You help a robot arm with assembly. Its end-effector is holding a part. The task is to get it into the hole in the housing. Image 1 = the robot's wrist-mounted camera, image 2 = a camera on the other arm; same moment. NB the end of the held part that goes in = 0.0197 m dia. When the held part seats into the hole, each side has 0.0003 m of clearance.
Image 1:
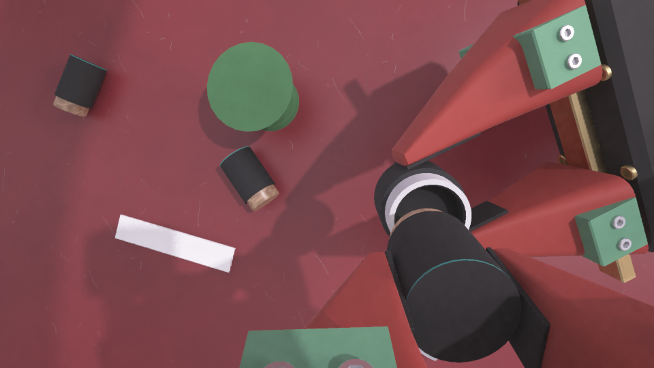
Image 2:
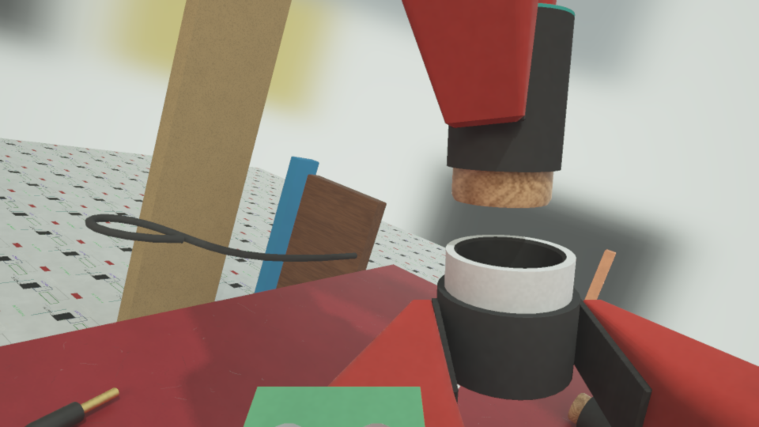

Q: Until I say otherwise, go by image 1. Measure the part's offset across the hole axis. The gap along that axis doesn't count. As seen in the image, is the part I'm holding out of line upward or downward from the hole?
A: downward
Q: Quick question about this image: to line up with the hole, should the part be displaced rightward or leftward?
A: It should be displaced rightward.
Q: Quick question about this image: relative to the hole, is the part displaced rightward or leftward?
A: It's displaced leftward.
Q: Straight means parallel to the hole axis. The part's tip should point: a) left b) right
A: a
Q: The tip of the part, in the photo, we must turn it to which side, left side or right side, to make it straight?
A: left
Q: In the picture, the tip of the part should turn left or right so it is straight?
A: left
